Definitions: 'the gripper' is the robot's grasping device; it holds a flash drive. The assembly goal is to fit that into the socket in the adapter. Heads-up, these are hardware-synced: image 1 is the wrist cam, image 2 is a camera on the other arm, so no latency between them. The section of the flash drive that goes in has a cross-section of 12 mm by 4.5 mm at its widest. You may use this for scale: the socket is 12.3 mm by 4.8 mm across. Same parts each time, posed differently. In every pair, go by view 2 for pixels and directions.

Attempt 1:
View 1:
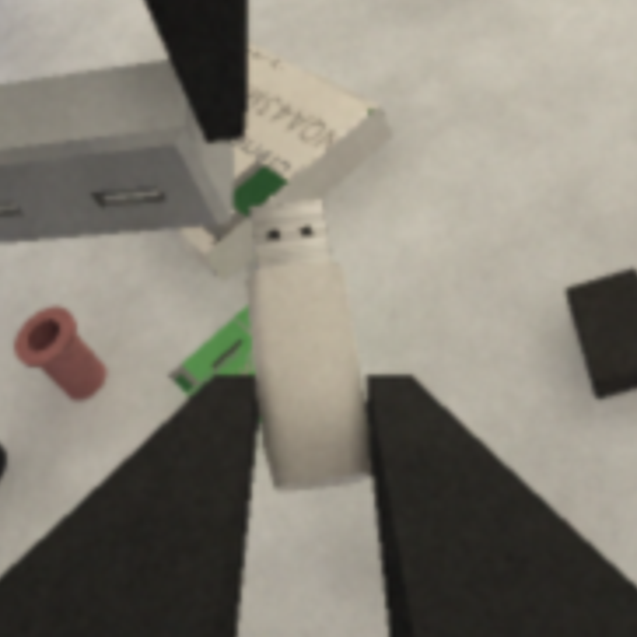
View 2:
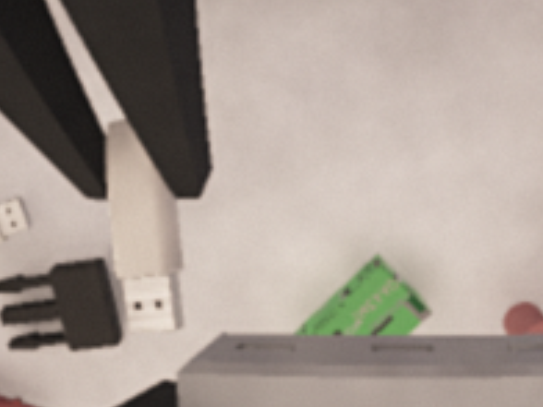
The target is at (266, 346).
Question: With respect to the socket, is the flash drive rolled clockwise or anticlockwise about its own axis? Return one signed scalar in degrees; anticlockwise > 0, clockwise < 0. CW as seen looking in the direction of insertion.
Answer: -10

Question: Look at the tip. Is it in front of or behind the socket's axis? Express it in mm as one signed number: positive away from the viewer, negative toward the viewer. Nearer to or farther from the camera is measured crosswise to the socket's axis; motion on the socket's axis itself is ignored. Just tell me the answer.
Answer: 13

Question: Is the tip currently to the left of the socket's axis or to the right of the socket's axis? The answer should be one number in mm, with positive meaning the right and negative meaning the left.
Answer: -23
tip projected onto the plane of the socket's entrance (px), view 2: (157, 336)
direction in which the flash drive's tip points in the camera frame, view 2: [0.11, 0.99, 0.00]

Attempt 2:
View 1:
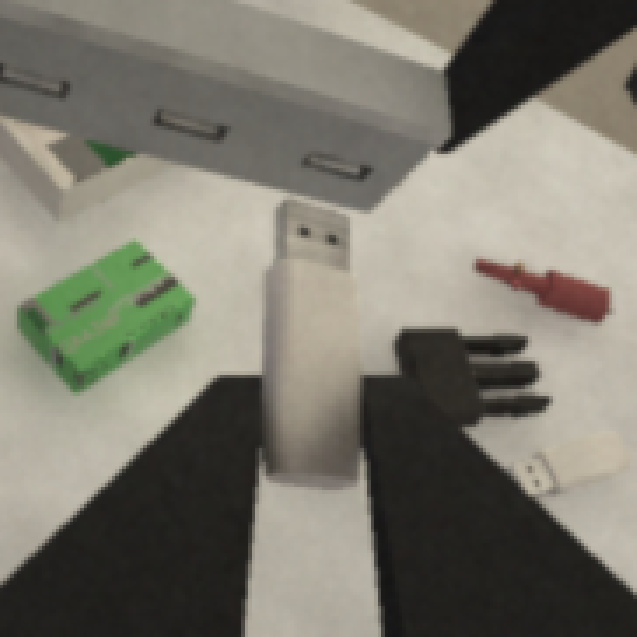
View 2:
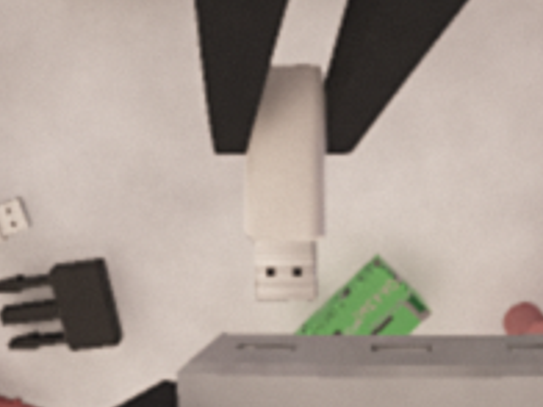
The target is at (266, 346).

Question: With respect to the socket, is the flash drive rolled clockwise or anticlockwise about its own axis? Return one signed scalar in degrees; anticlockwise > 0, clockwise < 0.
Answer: -3

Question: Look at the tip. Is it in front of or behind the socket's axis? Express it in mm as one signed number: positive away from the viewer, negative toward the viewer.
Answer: 1

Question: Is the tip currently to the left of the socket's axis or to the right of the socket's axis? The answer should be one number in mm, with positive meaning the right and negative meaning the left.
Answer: 4
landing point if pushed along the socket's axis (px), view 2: (288, 345)
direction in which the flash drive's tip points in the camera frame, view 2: [0.00, 1.00, 0.08]

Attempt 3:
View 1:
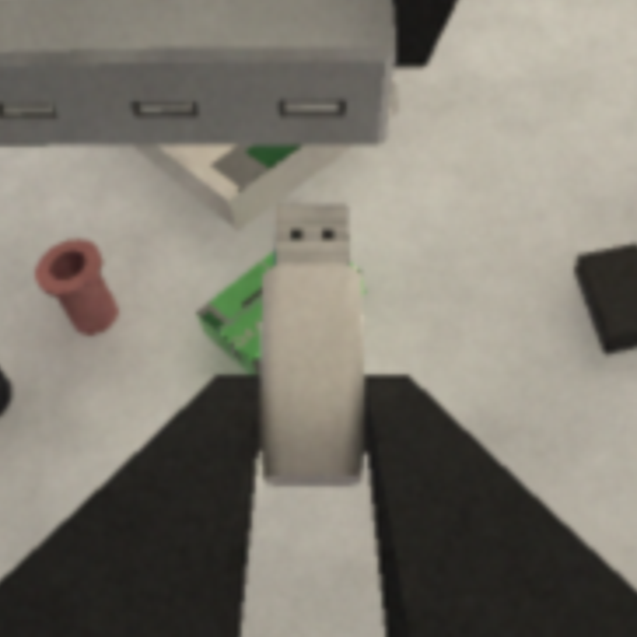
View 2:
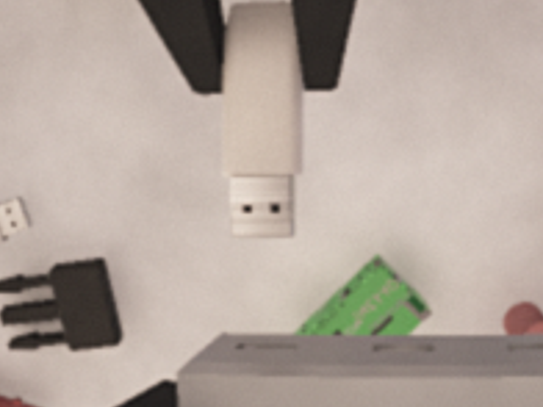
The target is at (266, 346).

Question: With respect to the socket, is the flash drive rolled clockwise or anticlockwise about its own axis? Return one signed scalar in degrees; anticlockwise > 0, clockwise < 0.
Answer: 0

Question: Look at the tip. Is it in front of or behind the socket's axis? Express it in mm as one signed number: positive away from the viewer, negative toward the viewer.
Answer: 0

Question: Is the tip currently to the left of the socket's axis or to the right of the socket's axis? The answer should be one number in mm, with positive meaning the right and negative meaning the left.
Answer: 0
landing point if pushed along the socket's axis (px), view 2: (266, 346)
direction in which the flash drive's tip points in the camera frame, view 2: [0.00, 1.00, 0.08]

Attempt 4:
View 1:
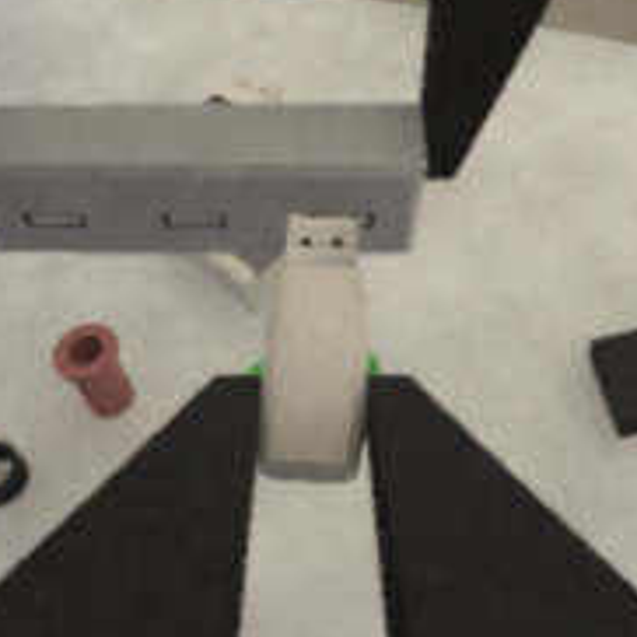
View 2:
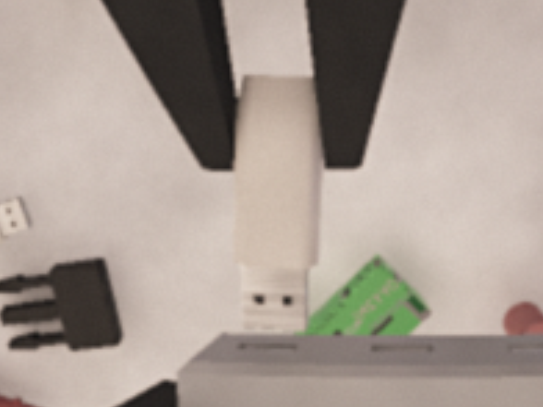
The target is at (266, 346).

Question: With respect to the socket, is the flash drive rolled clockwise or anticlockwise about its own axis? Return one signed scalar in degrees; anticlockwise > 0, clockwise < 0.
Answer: 0

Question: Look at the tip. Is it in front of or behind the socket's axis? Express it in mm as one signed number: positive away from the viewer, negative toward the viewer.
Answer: -9

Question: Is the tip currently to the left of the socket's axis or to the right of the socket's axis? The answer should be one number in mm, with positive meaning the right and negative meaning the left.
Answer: 2
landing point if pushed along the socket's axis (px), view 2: (276, 356)
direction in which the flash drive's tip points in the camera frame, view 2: [-0.05, 0.98, 0.16]

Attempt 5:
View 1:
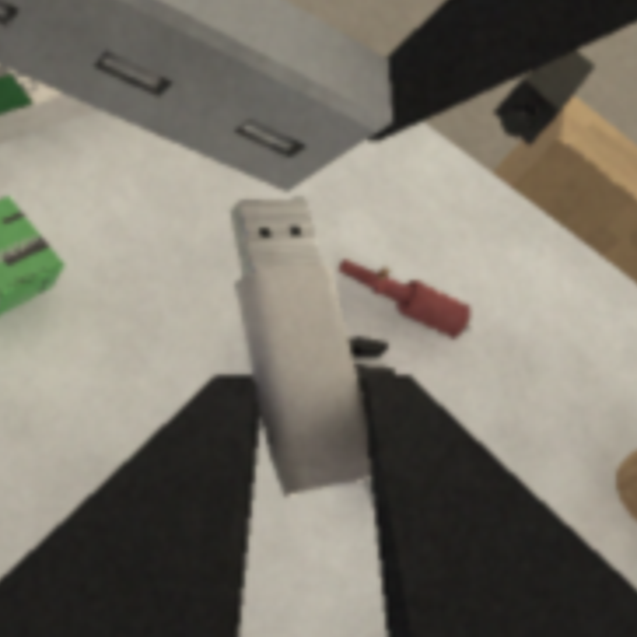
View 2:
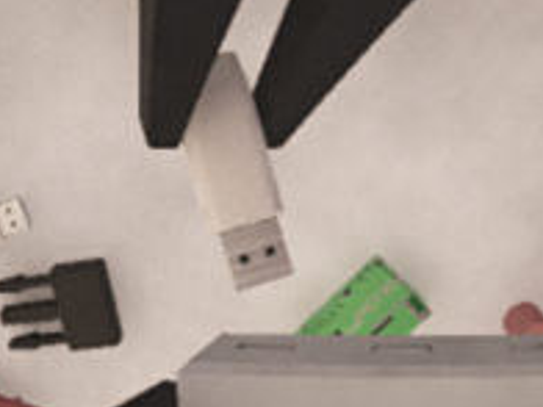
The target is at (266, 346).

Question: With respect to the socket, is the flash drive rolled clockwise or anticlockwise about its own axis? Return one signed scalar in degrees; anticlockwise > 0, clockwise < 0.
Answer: 16

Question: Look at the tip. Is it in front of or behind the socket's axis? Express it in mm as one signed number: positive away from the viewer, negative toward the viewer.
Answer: 0

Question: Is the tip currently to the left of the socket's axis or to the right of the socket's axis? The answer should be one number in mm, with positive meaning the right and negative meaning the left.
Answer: 0
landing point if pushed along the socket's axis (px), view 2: (267, 346)
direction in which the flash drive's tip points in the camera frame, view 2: [0.28, 0.96, 0.07]
